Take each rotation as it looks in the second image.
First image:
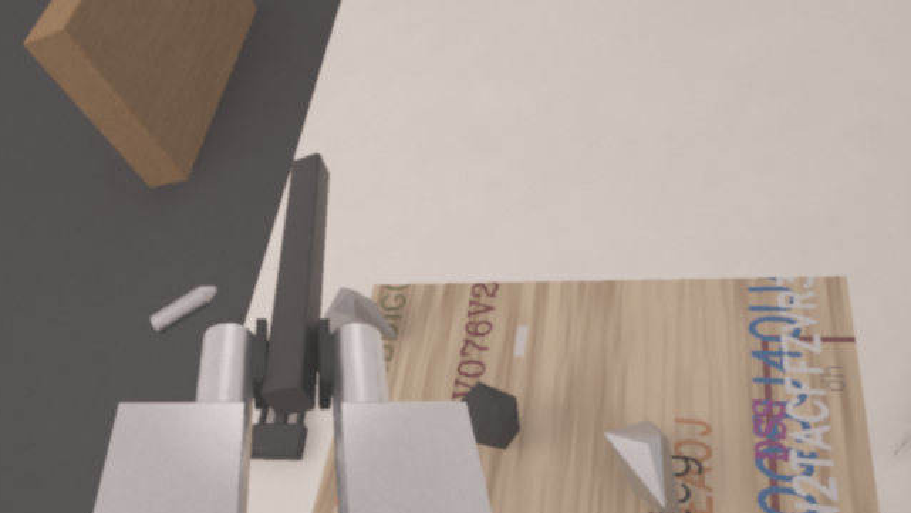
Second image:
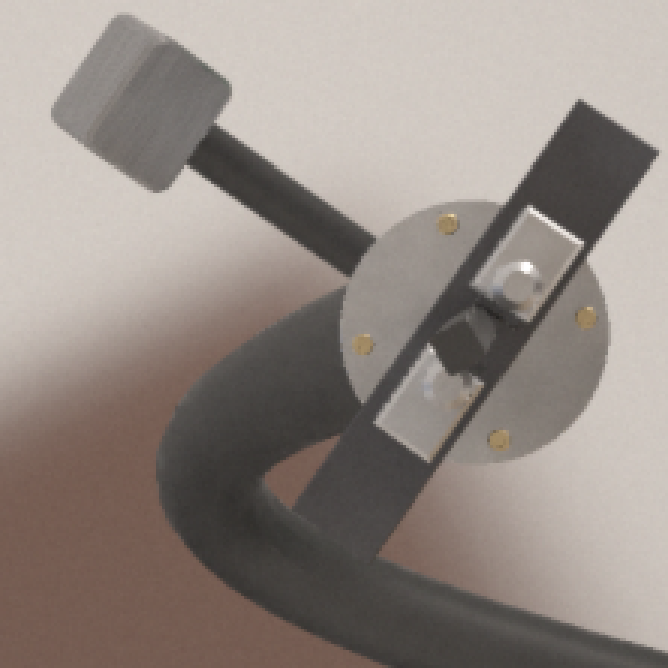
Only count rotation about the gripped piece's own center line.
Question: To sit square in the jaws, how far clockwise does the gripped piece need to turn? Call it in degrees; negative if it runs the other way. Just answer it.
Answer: -25
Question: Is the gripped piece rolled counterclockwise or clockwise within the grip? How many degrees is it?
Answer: clockwise, 25 degrees
